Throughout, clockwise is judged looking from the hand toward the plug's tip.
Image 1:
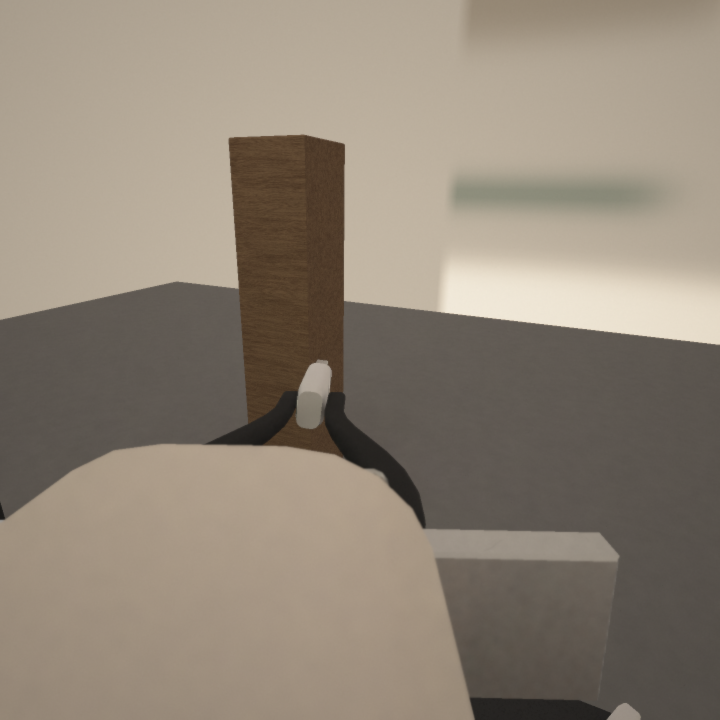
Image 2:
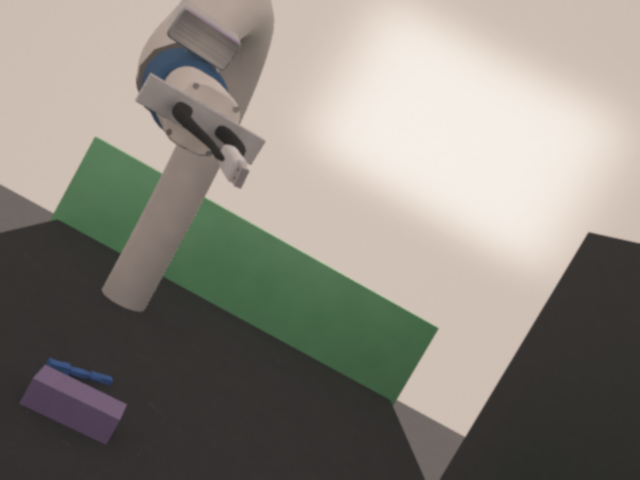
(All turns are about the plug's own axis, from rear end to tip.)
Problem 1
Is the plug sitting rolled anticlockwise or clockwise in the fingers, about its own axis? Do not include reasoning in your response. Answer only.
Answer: clockwise
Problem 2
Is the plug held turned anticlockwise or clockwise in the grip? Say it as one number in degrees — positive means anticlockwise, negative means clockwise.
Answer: -7
